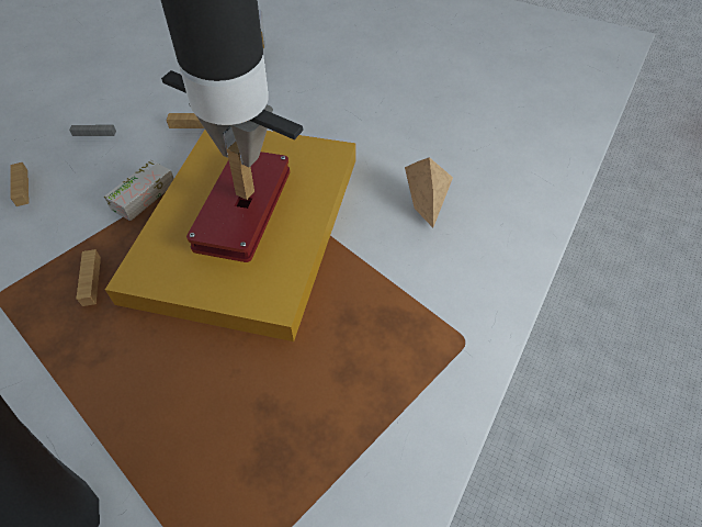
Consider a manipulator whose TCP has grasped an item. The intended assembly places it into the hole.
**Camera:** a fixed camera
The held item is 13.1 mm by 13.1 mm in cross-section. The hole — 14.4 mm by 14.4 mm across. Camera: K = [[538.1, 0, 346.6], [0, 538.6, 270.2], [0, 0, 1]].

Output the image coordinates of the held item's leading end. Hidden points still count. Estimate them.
[245, 193]
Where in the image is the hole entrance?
[243, 202]
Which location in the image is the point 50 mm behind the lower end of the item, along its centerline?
[238, 155]
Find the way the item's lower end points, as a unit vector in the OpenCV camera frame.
[-0.02, 0.59, 0.81]
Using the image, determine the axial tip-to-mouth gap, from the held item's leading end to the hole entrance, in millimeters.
3.3 mm
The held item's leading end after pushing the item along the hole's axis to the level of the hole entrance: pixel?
[245, 196]
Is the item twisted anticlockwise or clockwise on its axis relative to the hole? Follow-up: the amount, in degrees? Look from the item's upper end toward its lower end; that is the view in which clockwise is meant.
Hard to tell from this view: somewhere between 28.0 degrees clockwise and 0.0 degrees. A closer look or another angle would help.
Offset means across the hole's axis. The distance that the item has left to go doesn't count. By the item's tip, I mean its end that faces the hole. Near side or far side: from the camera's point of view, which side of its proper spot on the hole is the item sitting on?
Far side
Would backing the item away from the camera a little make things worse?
Yes
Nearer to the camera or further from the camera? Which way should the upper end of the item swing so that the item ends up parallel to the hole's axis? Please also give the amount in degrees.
Further, 1.7 degrees
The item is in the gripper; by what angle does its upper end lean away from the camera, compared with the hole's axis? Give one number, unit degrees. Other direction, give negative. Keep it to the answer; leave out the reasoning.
-1.7
